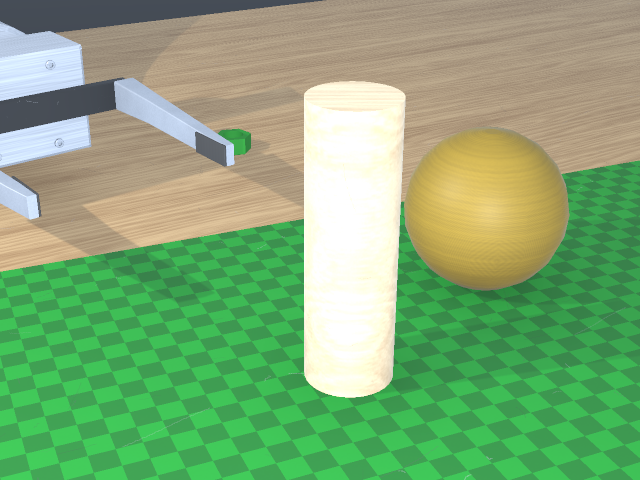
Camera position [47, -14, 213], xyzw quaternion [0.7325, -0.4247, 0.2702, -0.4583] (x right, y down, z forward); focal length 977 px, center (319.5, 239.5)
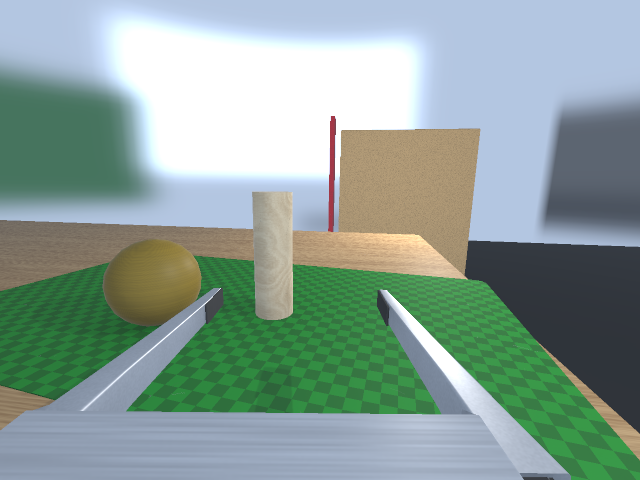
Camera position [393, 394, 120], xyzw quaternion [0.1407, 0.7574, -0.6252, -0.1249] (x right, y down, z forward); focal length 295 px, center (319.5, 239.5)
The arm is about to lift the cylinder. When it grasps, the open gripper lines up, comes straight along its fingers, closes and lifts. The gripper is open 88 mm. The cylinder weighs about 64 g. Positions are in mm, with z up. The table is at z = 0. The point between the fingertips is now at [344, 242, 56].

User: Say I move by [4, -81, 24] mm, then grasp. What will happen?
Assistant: The fingers miss it, and close on air.

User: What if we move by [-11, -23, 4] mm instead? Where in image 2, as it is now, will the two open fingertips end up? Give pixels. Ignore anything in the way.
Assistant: [237, 275] and [372, 277]

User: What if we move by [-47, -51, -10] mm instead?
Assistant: [282, 278] and [392, 279]

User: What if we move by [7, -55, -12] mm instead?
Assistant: [208, 287] and [327, 288]

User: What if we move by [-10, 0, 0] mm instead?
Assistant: [241, 293] and [392, 295]
